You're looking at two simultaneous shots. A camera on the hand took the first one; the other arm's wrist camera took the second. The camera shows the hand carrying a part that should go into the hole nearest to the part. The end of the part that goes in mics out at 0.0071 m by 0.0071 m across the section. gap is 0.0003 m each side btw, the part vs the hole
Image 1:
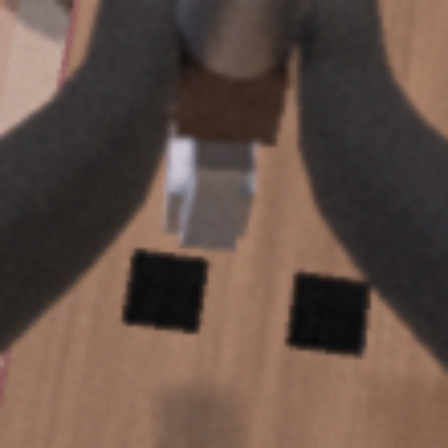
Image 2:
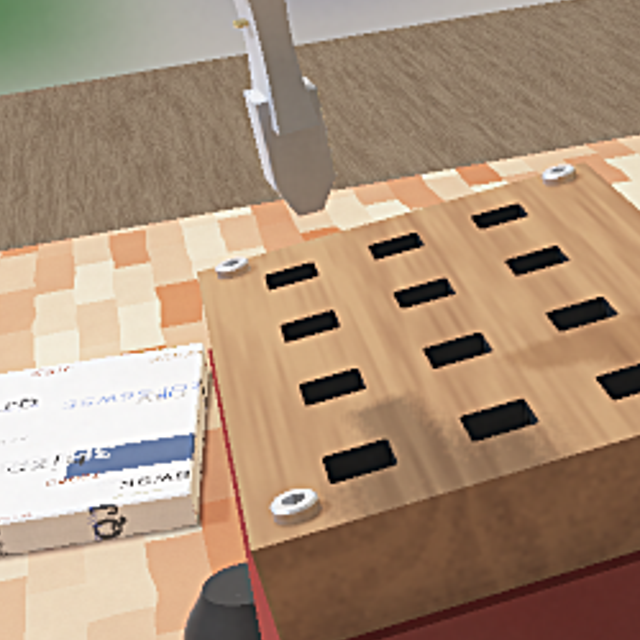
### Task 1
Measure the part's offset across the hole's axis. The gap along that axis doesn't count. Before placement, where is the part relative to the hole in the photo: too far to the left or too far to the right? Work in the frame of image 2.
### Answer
It's too far to the right.
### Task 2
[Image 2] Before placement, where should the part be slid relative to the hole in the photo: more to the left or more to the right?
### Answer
It should be slid more to the left.
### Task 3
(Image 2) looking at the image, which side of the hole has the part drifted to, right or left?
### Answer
right
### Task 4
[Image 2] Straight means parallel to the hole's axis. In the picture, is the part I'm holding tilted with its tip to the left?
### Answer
Yes
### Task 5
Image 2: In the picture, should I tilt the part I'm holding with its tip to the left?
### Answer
No
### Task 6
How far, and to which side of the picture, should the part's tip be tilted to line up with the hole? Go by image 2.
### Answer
2° to the right
